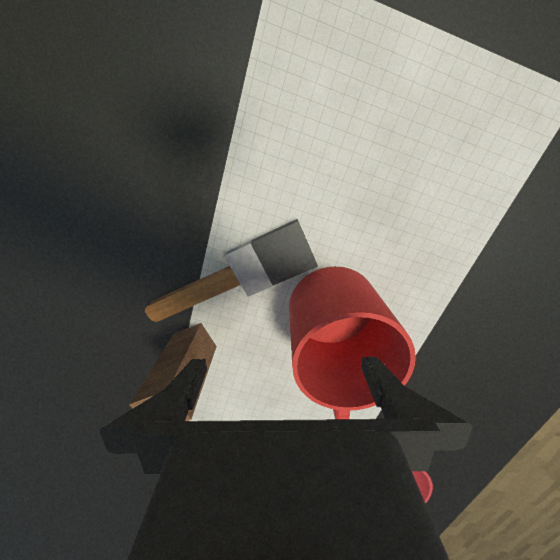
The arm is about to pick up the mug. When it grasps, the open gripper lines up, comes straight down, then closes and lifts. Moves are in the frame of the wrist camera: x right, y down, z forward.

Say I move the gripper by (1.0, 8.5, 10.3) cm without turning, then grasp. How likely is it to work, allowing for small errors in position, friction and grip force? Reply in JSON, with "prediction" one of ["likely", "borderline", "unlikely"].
{"prediction": "unlikely"}
